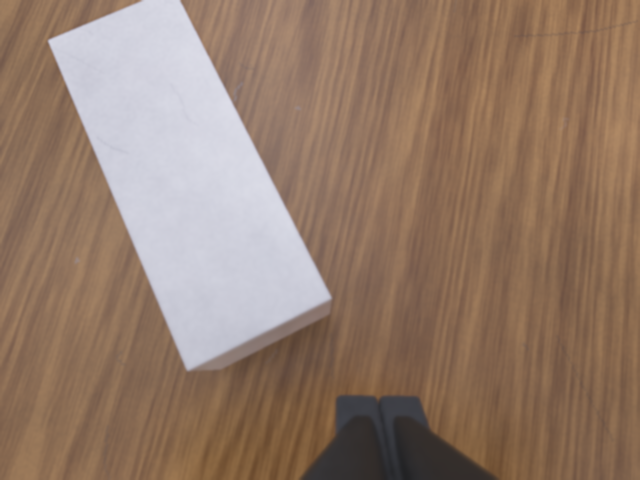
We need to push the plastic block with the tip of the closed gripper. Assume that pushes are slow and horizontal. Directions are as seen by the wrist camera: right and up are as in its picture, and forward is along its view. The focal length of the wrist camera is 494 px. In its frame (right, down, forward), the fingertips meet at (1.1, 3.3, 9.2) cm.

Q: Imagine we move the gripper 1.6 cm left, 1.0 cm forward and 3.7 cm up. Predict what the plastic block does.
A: It slides, and turns counterclockwise by about 15° (seen from above).

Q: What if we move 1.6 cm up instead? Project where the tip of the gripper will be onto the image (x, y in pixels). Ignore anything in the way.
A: (377, 335)

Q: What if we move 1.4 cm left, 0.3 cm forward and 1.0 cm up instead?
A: (303, 363)

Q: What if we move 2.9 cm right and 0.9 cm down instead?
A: (533, 467)

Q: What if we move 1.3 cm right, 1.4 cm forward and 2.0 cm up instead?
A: (429, 300)
